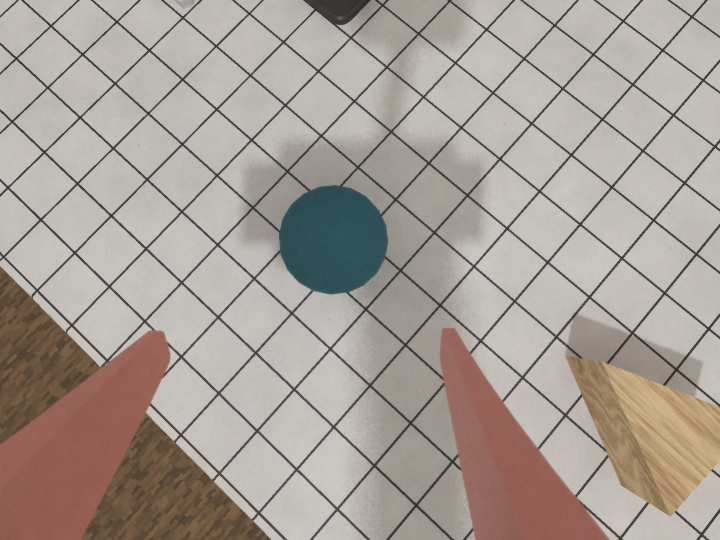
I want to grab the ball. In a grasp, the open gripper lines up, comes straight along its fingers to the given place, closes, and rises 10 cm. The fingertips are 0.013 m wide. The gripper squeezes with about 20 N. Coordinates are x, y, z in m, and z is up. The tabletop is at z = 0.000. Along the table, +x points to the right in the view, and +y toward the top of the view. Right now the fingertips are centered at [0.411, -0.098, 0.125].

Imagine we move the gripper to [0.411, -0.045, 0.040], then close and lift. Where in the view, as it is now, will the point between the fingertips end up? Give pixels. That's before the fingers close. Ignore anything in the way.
[326, 243]

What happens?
It's held firmly, and lifts cleanly.

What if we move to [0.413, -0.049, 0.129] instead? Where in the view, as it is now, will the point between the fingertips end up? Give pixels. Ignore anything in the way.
[310, 203]

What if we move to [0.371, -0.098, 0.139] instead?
[171, 344]

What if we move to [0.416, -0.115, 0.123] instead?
[317, 390]

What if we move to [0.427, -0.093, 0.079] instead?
[353, 326]
